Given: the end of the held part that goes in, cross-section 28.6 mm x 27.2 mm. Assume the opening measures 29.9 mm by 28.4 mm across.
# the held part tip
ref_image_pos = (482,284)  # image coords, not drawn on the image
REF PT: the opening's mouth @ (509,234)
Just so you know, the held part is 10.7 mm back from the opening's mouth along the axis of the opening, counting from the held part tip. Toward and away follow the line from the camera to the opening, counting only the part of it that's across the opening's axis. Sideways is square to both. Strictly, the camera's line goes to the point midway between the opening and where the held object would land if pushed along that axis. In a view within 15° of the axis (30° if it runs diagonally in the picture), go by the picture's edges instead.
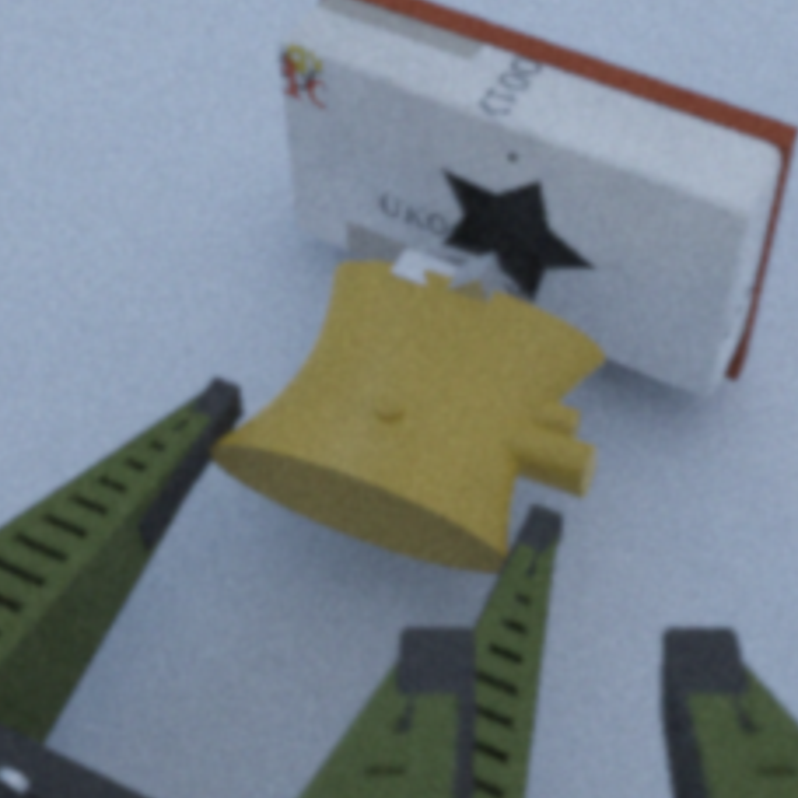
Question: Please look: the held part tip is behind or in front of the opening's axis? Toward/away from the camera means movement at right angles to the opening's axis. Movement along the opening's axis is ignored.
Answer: Behind

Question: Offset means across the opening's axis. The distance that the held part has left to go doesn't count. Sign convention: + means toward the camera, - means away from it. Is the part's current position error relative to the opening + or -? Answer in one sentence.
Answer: The error is -.

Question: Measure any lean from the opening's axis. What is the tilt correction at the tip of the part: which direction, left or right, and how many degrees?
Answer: Right, 3°

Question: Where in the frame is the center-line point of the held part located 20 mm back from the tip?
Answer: (434,367)

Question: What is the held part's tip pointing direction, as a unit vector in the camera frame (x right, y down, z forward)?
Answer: [0.39, -0.60, 0.70]

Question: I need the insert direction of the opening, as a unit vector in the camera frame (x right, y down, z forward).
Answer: [0.45, -0.58, 0.68]

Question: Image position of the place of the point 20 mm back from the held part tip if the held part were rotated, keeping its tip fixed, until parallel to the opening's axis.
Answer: (427,364)

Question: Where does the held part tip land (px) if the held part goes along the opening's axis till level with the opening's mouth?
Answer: (509,244)

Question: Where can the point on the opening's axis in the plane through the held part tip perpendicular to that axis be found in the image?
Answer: (482,273)
